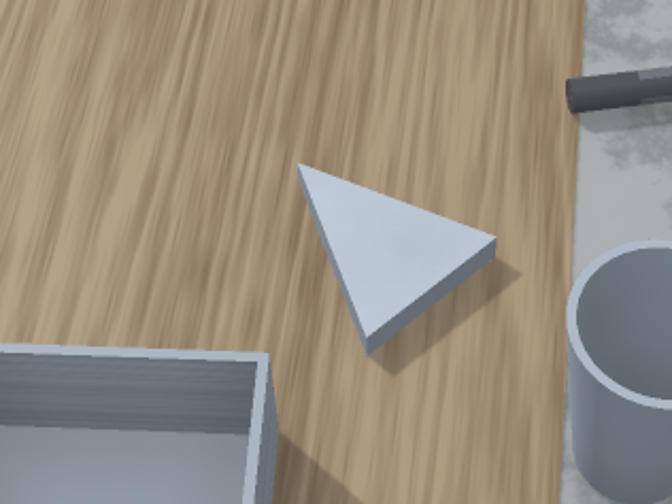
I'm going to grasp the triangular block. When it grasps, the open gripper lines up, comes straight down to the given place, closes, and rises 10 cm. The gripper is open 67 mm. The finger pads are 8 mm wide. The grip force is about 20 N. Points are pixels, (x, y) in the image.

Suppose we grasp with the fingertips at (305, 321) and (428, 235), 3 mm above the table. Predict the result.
A finger hits the triangular block on the way in.
